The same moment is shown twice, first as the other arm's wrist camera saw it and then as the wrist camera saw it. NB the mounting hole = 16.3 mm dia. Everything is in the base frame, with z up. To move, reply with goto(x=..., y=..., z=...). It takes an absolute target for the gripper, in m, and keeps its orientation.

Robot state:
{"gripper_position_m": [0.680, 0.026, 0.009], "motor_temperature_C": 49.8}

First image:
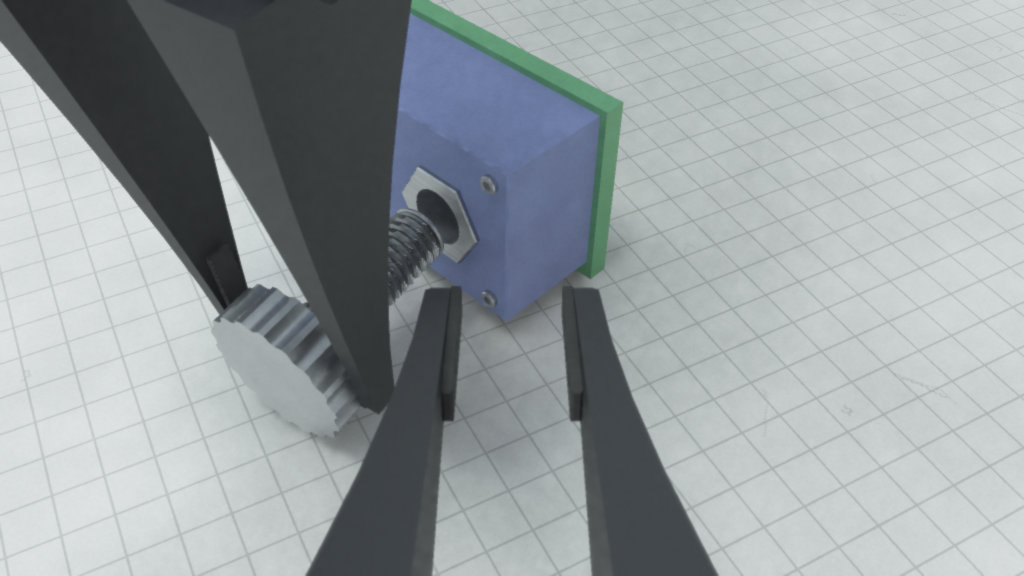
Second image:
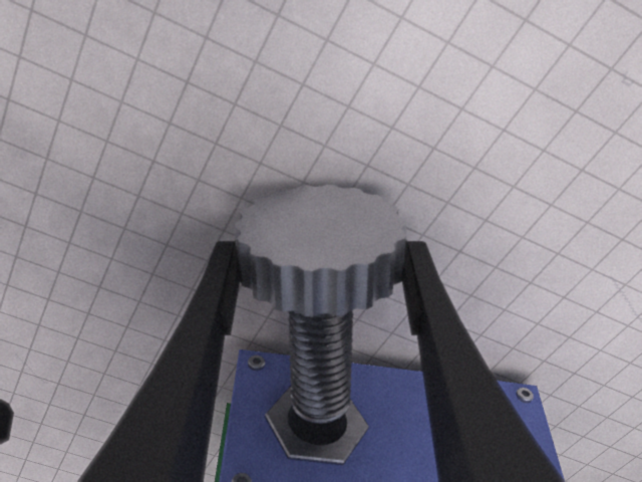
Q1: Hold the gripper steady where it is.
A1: goto(x=0.680, y=0.026, z=0.009)
